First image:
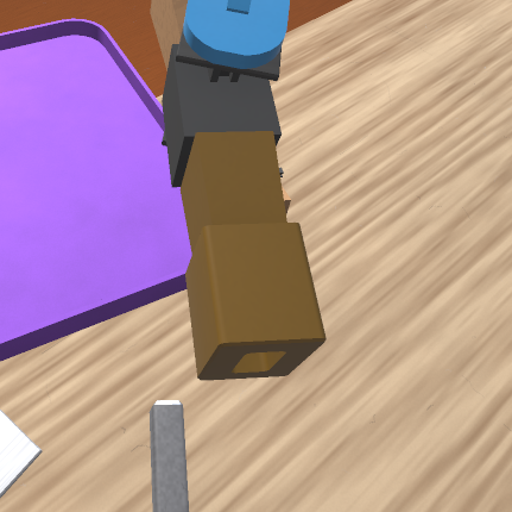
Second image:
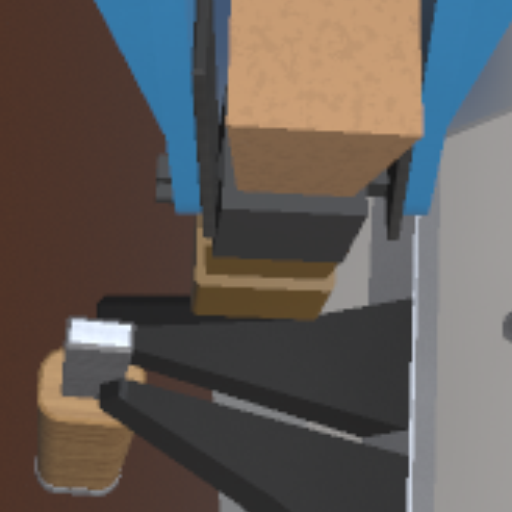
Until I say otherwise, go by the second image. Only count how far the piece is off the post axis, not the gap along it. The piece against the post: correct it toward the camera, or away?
toward the camera

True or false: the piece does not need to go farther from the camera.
True

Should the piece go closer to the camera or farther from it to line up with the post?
Closer

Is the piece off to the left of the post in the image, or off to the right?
It's off to the right.

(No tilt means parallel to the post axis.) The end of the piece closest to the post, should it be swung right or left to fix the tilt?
It should be swung left.

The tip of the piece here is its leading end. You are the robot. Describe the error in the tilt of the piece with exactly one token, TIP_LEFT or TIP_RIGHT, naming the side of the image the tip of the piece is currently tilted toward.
TIP_RIGHT

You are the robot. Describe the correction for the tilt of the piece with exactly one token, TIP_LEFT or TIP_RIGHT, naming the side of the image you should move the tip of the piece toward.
TIP_LEFT

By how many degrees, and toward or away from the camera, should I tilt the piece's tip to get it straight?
3 degrees, toward the camera.
